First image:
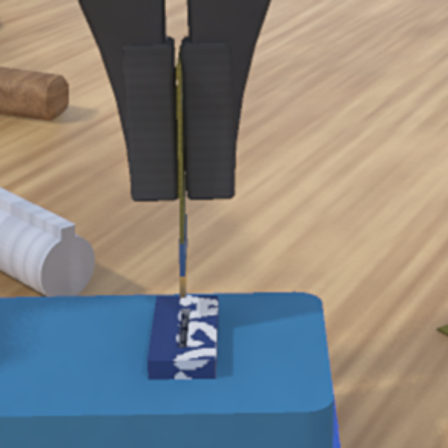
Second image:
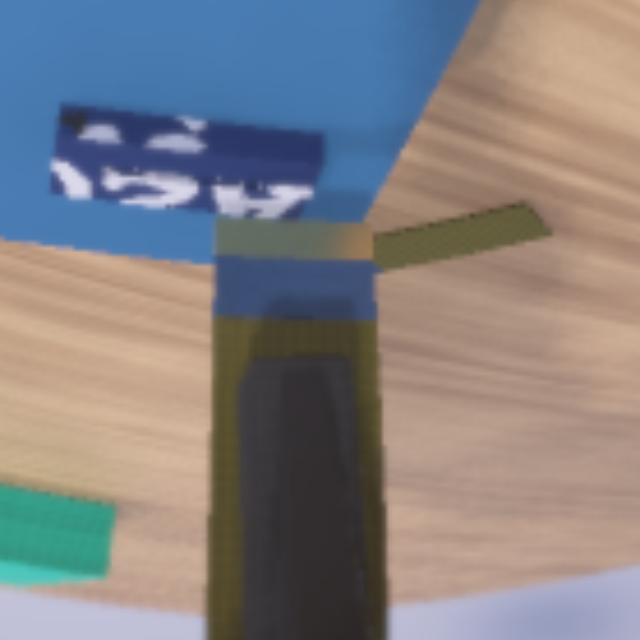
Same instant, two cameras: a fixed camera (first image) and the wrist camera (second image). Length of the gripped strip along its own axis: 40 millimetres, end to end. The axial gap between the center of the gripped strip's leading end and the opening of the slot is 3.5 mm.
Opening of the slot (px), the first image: [184, 326]
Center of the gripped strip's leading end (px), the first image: [184, 281]
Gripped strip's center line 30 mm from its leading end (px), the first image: [180, 114]
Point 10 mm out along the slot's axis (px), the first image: [181, 272]
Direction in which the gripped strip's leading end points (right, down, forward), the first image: [0.01, 0.90, 0.43]
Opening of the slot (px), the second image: [182, 181]
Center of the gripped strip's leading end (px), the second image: [293, 222]
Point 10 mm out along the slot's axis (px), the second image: [176, 275]
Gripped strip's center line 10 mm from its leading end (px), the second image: [295, 320]
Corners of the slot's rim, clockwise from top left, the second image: [103, 167], [263, 185], [260, 193], [102, 175]
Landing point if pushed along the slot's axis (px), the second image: [293, 190]
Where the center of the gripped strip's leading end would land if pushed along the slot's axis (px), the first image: [184, 299]
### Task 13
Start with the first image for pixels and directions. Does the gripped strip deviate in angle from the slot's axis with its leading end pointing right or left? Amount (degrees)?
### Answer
Left, 1.5°
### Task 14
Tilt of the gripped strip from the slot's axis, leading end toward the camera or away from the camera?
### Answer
Toward
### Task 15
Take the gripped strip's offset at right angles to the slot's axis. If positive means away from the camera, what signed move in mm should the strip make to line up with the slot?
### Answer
-10.6 mm
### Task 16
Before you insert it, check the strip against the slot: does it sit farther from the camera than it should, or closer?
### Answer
Farther
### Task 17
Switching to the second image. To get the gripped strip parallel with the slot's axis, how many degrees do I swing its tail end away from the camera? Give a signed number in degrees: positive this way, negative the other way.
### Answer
-1.7
